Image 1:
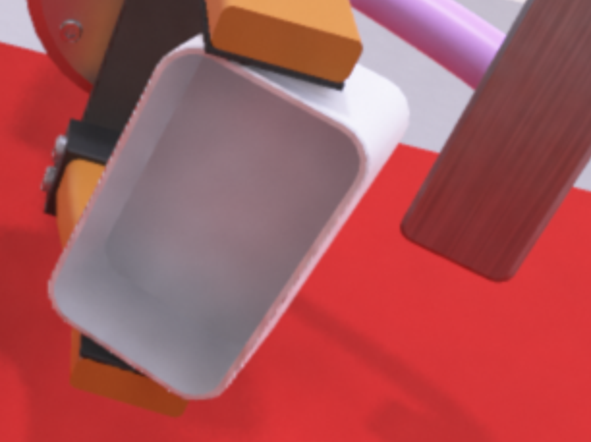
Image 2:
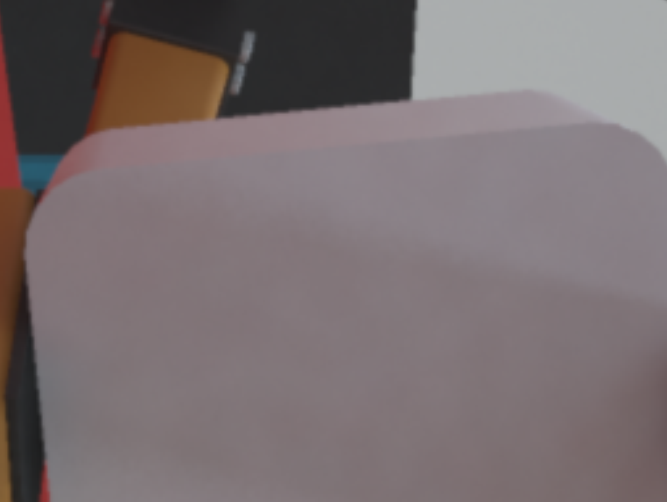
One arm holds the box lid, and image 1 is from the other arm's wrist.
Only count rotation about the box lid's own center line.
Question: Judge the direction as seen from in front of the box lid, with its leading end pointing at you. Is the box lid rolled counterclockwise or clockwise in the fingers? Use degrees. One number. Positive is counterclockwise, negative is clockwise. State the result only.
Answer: -5
